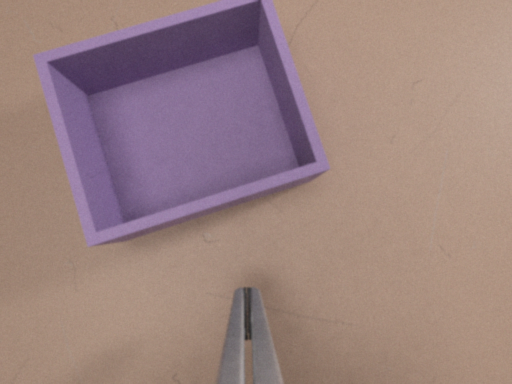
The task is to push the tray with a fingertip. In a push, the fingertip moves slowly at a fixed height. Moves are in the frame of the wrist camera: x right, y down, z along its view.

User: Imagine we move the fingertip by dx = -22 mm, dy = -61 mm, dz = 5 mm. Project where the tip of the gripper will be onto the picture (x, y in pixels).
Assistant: [192, 135]

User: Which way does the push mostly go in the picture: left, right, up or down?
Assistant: up

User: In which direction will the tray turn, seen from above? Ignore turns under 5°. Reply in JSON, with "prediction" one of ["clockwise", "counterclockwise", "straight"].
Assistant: {"prediction": "straight"}
